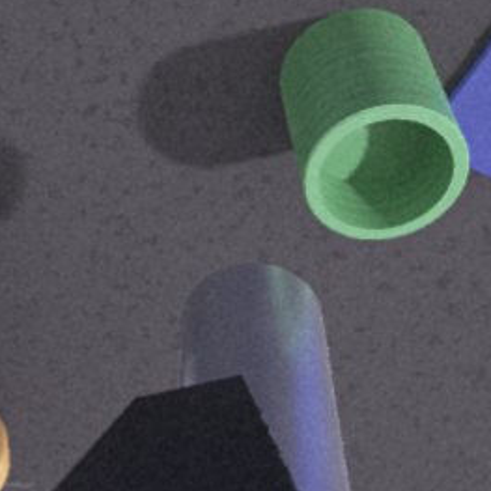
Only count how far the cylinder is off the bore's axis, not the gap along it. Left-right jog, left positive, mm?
-24.6 mm
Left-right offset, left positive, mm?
24.6 mm
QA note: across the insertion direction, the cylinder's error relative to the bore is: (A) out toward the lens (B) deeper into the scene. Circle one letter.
B
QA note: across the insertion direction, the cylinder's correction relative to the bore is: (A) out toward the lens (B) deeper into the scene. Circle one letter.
A
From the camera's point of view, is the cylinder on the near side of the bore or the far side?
The far side.
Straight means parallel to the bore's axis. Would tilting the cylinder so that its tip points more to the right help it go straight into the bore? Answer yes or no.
no
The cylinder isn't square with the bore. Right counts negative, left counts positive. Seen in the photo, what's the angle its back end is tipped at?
2°
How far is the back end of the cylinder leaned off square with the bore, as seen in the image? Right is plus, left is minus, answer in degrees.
-2°
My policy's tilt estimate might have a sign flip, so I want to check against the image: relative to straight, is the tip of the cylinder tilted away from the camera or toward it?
The tip is tilted away from the camera.
